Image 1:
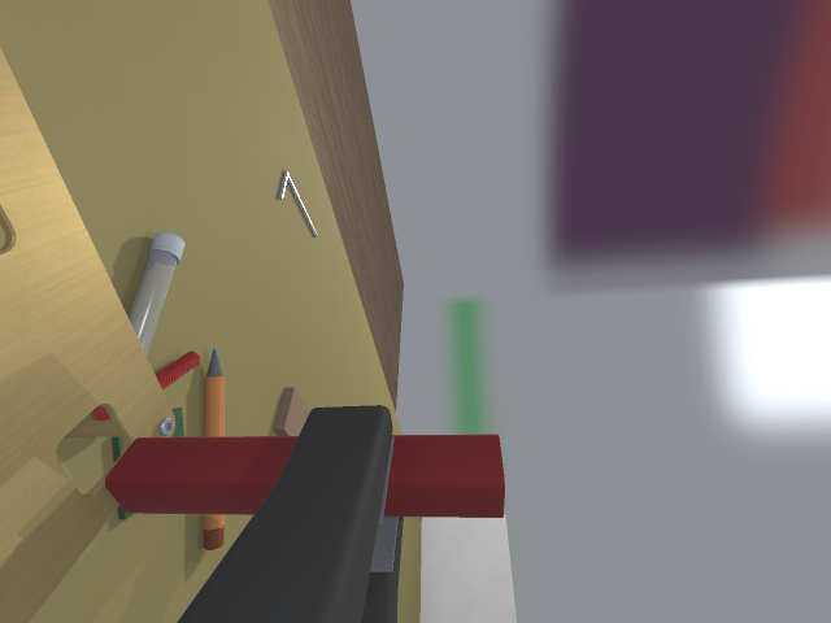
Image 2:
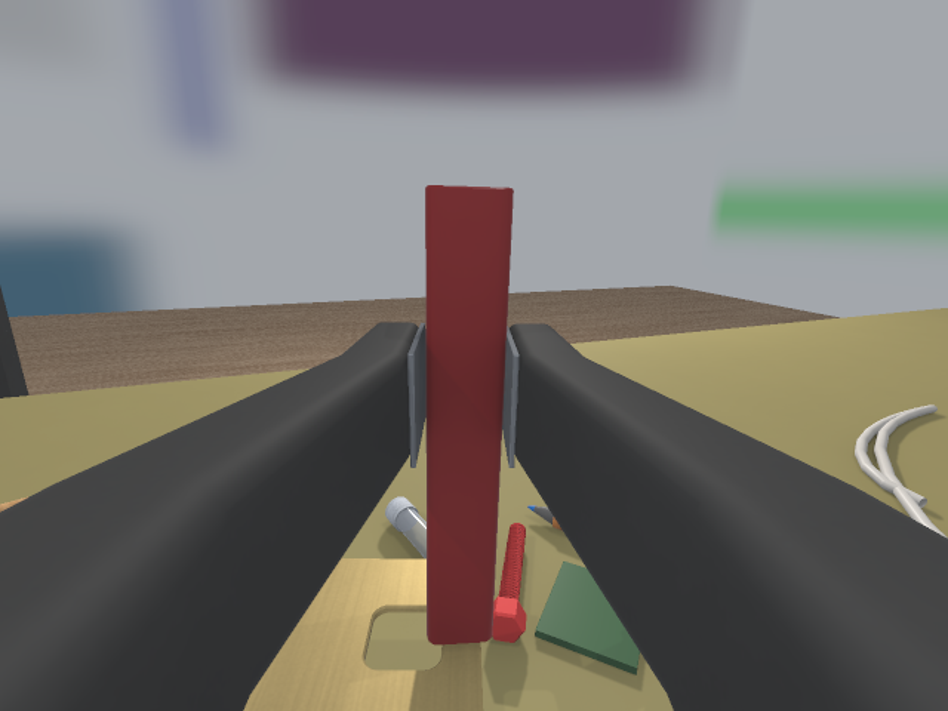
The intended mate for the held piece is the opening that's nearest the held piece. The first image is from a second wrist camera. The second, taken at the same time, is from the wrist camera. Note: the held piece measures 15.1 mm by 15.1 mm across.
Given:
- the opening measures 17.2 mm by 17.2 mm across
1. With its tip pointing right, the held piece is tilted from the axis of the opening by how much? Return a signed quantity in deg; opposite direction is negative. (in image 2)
0
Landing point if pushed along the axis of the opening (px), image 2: (458, 625)
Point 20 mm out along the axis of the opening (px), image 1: (172, 447)
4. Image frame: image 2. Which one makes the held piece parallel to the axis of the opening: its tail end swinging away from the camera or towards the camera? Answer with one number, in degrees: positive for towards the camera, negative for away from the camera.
-1
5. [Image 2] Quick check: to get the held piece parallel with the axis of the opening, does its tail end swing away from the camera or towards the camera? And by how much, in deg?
1 degree away
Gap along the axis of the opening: 2 mm
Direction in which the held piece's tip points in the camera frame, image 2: [-0.03, 0.95, 0.30]
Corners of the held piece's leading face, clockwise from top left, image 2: (426, 594), (485, 591), (493, 642), (426, 647)
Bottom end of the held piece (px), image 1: (133, 474)
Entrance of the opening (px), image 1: (97, 448)
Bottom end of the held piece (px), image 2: (458, 617)
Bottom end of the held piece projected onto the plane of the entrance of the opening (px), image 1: (125, 474)
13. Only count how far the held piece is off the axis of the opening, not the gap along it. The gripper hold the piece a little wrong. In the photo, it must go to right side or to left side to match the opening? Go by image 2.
Left side
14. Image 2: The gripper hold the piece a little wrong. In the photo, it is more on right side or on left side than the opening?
Right side
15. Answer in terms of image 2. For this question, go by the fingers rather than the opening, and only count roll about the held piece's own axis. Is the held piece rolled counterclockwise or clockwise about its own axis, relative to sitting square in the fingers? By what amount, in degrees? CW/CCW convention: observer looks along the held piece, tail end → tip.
5 degrees counterclockwise
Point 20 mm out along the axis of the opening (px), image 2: (403, 564)
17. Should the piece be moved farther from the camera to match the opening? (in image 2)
No
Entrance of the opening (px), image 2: (405, 635)
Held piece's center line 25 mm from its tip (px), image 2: (460, 529)
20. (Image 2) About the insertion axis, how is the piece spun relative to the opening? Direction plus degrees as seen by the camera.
CCW 5°
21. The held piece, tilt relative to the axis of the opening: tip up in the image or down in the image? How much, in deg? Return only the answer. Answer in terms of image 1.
1 degree up
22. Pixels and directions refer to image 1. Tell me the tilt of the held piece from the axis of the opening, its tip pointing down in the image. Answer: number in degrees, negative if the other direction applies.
-1
